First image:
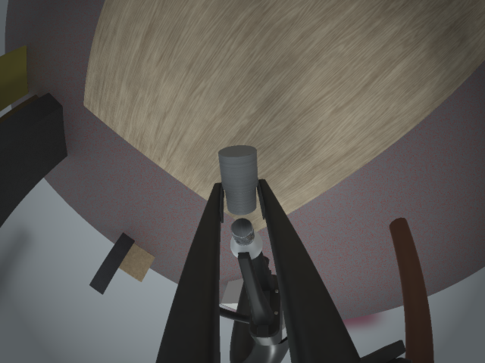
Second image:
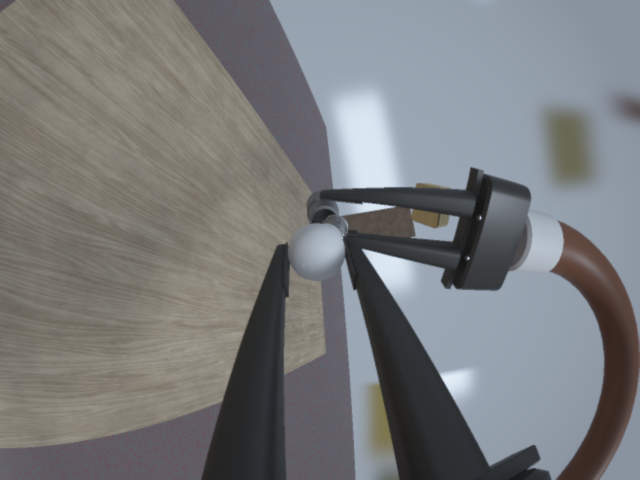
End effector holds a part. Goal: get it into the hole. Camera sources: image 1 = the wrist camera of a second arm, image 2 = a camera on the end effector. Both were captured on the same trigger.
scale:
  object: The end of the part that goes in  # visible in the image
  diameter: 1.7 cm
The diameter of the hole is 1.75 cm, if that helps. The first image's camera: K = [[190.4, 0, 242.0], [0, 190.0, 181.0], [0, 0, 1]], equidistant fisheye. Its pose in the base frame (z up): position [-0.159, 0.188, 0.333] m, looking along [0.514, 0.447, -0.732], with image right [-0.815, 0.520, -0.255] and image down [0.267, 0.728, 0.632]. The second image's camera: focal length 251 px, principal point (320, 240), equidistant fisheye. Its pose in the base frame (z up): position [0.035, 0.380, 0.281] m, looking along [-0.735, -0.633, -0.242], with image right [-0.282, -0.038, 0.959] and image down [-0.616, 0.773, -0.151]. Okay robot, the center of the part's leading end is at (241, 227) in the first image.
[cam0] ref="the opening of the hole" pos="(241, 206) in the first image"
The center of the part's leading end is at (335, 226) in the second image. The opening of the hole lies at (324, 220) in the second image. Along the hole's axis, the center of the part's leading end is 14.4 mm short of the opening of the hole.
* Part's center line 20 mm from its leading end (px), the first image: (244, 237)
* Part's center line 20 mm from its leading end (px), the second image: (326, 239)
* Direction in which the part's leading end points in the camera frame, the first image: [-0.12, -0.65, -0.75]
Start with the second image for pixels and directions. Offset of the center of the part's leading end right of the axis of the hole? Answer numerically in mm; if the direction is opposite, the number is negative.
5.9
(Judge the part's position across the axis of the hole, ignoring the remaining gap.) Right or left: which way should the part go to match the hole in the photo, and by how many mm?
Left, 5.9 mm
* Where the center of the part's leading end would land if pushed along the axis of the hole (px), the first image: (240, 211)
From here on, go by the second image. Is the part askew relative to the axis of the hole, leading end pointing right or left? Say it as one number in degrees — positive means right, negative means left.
23
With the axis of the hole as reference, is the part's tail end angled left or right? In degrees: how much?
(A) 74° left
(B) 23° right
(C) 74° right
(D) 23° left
D
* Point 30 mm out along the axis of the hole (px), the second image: (329, 238)
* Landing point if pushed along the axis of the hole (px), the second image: (333, 219)
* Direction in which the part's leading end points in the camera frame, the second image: [0.33, -0.41, 0.85]
